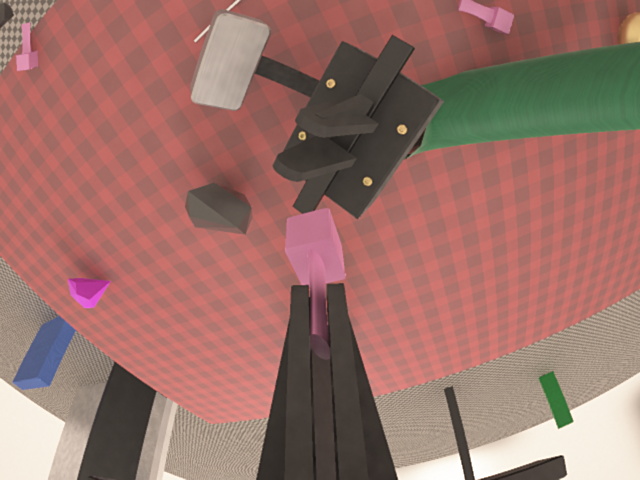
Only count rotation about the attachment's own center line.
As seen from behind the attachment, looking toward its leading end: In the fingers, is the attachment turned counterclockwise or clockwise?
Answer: Counterclockwise
